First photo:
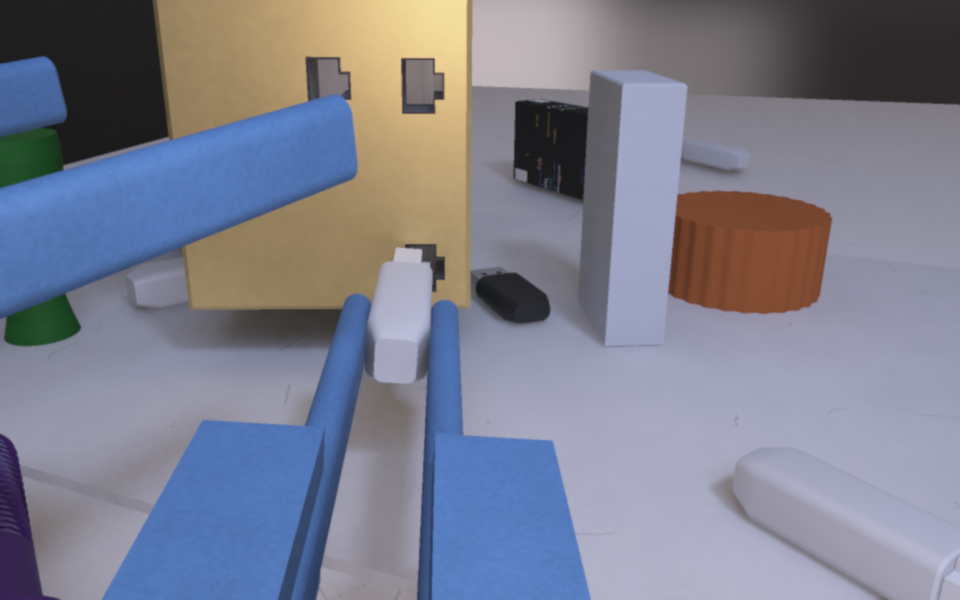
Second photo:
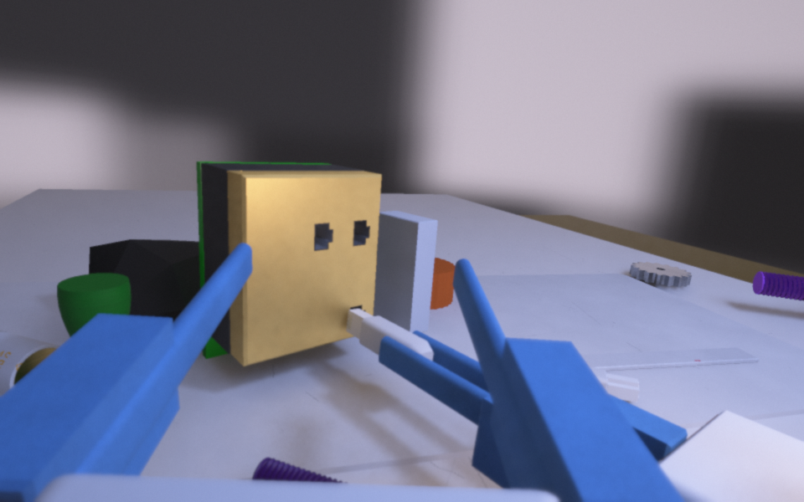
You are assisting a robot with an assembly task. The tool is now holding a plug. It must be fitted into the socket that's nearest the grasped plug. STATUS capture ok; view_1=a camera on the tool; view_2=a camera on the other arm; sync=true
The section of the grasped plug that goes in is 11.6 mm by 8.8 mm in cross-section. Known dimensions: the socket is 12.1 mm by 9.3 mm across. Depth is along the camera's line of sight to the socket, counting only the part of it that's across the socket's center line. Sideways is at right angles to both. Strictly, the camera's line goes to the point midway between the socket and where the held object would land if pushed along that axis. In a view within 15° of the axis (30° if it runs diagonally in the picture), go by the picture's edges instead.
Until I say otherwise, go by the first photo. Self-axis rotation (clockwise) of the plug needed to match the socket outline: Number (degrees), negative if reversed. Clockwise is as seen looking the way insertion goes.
-5

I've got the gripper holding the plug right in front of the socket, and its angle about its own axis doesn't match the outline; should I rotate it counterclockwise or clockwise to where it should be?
Rotate it 5° counterclockwise.

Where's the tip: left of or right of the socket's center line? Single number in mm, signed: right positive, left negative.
-3.3

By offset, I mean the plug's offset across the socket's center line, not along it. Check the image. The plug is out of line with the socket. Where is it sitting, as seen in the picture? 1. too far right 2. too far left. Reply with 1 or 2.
2

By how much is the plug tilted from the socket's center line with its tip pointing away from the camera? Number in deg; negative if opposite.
0
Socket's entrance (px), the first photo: (421, 268)
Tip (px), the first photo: (407, 269)
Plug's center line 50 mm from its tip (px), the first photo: (397, 349)
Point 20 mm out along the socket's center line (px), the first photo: (418, 295)
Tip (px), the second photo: (352, 319)
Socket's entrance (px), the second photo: (355, 317)
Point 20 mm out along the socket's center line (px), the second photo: (378, 330)
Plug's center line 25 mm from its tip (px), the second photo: (382, 336)
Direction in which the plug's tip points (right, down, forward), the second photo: [-0.65, -0.23, 0.73]
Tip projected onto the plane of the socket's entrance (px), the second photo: (350, 318)
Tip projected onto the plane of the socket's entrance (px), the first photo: (408, 267)
